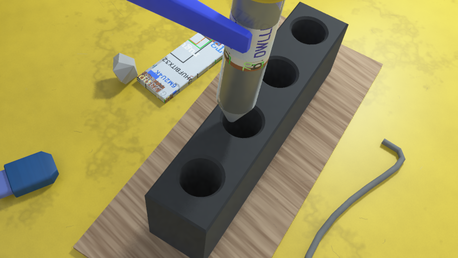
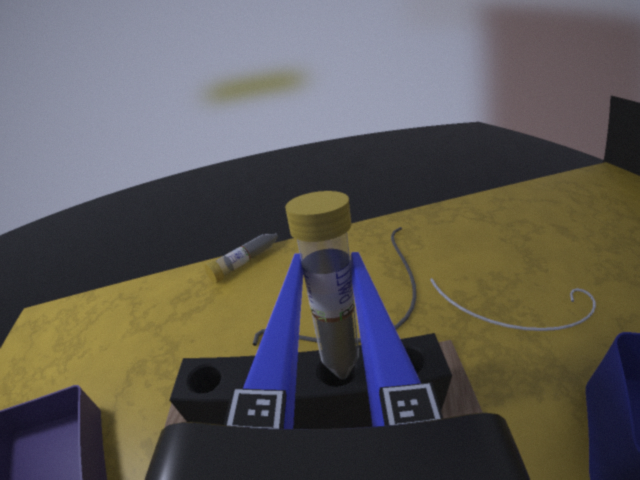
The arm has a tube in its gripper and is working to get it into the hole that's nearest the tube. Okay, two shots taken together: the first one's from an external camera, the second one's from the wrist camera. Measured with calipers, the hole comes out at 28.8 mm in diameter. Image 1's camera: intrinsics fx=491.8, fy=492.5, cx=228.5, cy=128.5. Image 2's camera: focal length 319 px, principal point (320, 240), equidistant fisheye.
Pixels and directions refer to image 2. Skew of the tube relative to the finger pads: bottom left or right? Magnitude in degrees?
6 degrees right
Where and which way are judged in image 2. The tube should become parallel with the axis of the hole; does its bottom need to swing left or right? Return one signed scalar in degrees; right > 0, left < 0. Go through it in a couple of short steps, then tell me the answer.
Bottom at (342, 375)
50 mm back along its center line: (335, 328)
If it were straight, that would be at (337, 330)
The difference has a component of 1.2 px left
At about 1.56 px/mm, that's 1.2 / 1.56 = 0.8 mm
Its tail end leans asin(0.8 / 50) = 1° that way, so its bottom points right
=> -1
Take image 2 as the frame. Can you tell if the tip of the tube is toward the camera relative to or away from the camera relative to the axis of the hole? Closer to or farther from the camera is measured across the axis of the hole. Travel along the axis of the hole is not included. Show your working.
Image 2: bottom at (342, 375), hole at (337, 370)
Image 1: bottom at (231, 118), hole at (242, 119)
Let g be the gap along the axis, d the offset away from image 2's camera, and s the offset to the right in image 2
s ≈ 3.9 mm
In image 2 it looks -4.9 mm out along the axis: 0.61 g + 0.8 d - 0.01 s = -4.9
In image 1 it looks -0.4 mm out along the axis: 0.58 g - 0.29 d - 0.76 s = -0.4
Solving: g = 1.0 mm, d = -6.8 mm
=> toward
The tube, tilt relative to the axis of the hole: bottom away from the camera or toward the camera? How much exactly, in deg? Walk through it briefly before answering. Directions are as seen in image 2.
Bottom at (342, 375)
50 mm back along its center line: (335, 328)
If it were straight, that would be at (337, 330)
The difference has a component of 2.2 px away from the camera
At about 1.1 px/mm, that's 2.2 / 1.1 = 2.0 mm
Its tail end leans asin(2.0 / 50) = 2° that way, so its bottom points toward the camera
=> 2 degrees toward
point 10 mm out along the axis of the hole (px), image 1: (244, 111)
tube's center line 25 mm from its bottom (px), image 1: (236, 97)
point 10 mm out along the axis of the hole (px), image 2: (335, 362)
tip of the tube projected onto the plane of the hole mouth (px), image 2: (343, 376)
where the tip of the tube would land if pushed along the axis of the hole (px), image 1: (231, 118)
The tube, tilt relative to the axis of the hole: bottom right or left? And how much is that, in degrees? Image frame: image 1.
2 degrees left
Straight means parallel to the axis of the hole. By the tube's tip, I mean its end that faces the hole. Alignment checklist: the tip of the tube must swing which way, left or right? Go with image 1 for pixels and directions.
right
